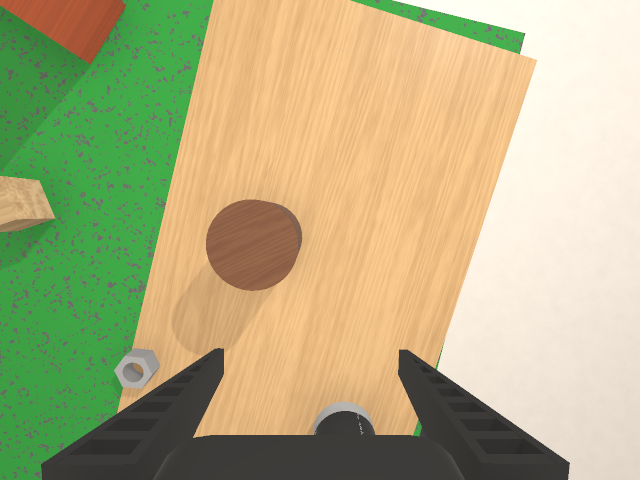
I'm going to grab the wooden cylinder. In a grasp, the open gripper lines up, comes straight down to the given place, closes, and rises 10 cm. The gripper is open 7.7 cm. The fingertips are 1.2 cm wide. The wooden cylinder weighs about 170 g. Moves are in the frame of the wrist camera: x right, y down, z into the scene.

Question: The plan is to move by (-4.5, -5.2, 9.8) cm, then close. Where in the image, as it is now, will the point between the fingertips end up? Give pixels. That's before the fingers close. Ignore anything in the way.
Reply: (256, 242)

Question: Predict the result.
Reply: It's held firmly, and lifts cleanly.

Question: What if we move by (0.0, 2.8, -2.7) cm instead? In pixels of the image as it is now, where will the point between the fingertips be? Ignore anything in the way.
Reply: (309, 472)

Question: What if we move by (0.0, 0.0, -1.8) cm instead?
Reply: (310, 380)
